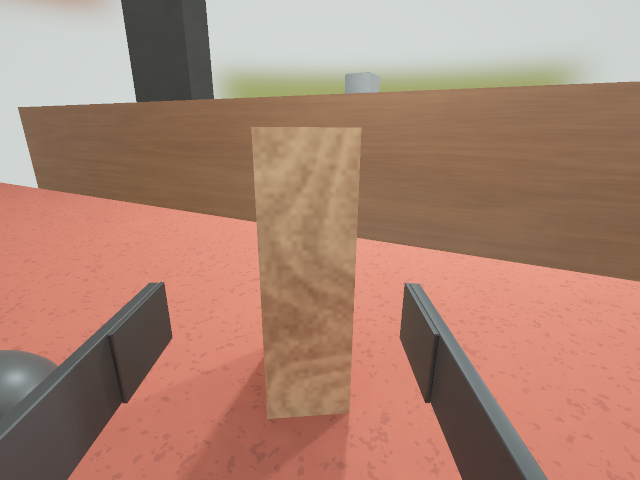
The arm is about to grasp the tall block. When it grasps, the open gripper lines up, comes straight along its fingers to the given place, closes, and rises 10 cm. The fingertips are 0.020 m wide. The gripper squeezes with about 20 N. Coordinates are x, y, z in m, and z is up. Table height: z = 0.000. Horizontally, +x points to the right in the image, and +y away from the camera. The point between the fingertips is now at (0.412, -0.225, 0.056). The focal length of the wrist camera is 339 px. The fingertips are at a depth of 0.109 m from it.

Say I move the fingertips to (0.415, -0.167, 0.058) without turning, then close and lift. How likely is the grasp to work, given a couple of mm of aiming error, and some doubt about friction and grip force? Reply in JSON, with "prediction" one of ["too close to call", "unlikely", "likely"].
{"prediction": "likely"}

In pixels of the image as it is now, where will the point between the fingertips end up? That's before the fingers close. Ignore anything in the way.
(303, 246)

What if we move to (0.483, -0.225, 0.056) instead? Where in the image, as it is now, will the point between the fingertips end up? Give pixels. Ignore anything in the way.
(506, 311)

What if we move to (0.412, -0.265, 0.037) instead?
(271, 474)
